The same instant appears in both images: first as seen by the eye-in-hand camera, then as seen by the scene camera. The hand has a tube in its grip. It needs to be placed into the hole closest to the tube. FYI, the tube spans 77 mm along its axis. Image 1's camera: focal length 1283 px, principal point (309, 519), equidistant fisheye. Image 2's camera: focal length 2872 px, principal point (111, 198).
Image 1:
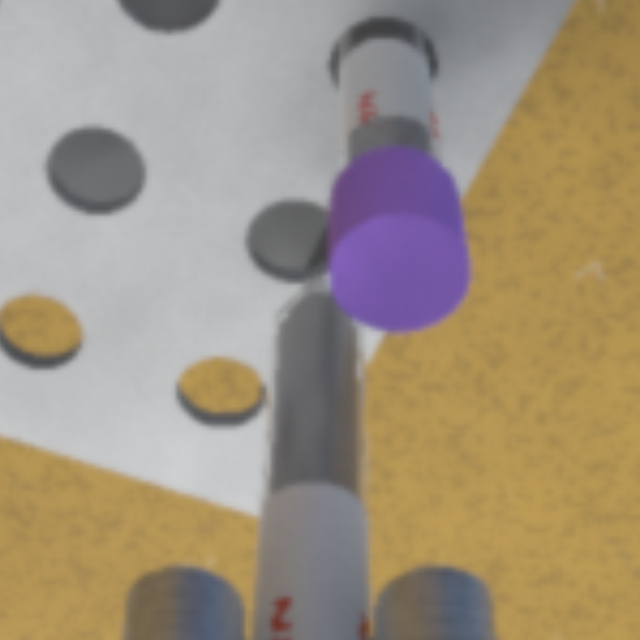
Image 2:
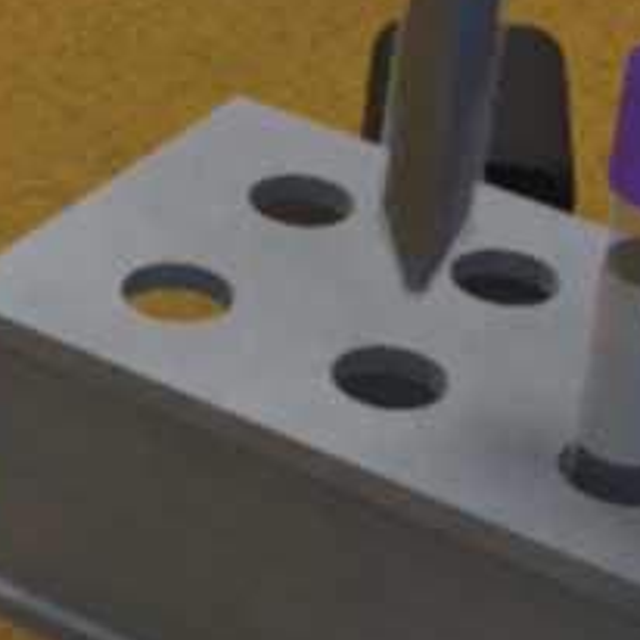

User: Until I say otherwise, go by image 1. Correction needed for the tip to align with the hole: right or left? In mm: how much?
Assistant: 2.9 mm left
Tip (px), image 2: (414, 294)
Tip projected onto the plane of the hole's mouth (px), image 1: (319, 232)
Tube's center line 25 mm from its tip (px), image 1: (315, 429)
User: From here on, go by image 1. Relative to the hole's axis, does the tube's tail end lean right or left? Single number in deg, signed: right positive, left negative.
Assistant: 0
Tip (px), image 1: (318, 285)
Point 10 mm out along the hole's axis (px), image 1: (292, 288)
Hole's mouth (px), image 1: (295, 242)
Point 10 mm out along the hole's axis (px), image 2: (401, 291)
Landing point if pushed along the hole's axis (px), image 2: (400, 395)
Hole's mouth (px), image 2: (389, 377)
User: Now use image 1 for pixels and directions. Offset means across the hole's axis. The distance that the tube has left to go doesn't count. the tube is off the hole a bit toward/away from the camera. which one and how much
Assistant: toward, 1.5 mm
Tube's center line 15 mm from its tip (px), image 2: (433, 157)
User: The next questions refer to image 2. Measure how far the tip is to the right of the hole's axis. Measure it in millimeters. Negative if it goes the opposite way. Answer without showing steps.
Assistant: 1.3
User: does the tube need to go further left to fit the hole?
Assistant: yes
